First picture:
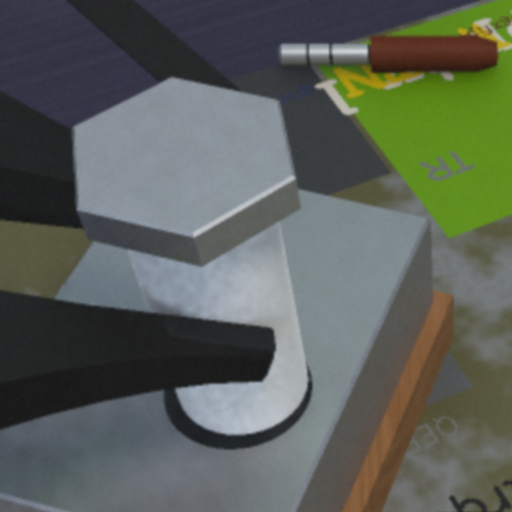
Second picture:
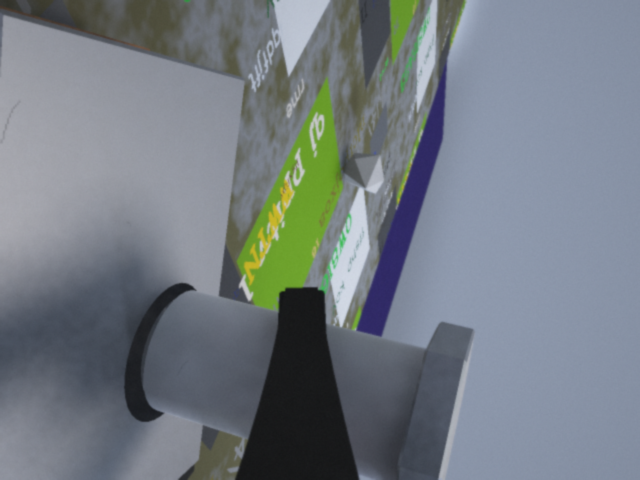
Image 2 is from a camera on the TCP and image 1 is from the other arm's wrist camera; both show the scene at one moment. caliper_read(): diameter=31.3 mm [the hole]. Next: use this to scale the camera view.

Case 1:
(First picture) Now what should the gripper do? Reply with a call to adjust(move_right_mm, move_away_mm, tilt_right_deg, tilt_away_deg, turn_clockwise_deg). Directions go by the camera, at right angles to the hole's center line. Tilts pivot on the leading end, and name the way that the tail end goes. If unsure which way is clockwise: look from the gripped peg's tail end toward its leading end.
adjust(-1.3, 0.2, 0, 0, 0)
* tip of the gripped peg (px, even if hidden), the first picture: (244, 388)
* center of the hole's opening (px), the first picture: (238, 389)
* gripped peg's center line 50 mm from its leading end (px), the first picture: (197, 211)
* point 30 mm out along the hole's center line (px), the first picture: (212, 291)
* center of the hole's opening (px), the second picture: (168, 351)
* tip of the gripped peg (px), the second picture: (171, 347)
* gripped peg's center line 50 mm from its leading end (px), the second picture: (388, 409)
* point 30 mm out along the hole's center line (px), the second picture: (292, 387)
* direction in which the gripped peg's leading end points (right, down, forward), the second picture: [-0.94, -0.20, 0.29]
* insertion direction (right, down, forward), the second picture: [-0.94, -0.20, 0.29]
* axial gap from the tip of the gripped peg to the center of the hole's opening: 0 mm
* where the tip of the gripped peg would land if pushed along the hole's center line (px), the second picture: (171, 347)
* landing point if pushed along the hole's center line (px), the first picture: (244, 388)
